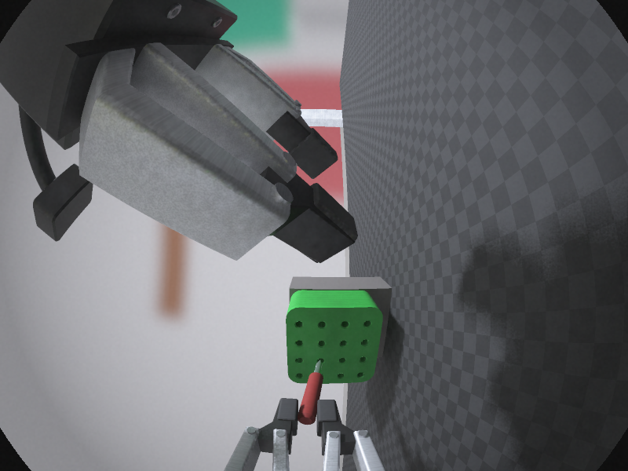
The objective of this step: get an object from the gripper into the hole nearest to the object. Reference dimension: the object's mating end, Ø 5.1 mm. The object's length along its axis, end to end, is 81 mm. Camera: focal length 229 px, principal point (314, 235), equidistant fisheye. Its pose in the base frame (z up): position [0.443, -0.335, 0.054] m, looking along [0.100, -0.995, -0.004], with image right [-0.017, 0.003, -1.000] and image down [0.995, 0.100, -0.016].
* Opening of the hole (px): (321, 361)
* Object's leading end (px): (320, 360)
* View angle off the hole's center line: 37 deg
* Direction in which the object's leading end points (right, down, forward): [0.13, 0.03, 0.99]
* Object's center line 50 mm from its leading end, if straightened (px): (321, 399)
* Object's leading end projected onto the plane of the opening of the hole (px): (320, 357)

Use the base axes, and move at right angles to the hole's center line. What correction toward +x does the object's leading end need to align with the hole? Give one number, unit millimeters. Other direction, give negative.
4.8

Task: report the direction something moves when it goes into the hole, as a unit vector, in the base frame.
[0.00, -1.00, 0.00]

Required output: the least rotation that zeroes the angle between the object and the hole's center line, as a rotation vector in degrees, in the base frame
[-8, 0, -7]

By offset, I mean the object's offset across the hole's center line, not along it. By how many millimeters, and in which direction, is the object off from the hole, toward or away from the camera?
4.8 mm toward the camera

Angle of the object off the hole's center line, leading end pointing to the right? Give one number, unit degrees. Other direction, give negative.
7

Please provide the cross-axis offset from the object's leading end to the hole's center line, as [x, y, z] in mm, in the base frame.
[4.8, 0.0, -1.0]

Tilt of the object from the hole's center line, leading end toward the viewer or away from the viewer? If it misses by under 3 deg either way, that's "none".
Away

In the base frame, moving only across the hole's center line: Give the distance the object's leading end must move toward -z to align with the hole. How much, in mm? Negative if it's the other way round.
1.0
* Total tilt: 11 deg
